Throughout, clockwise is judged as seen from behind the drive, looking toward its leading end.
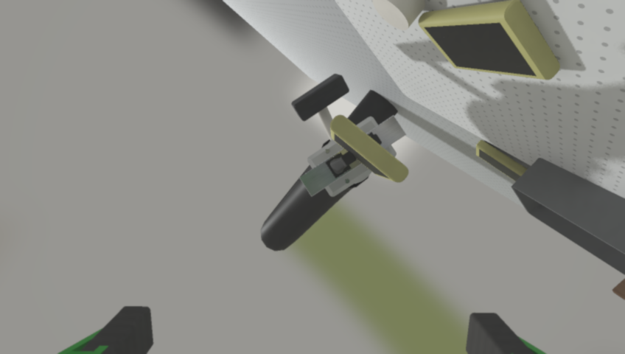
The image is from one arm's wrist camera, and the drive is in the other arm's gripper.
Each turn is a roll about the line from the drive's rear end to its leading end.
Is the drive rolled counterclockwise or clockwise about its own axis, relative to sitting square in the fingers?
Clockwise
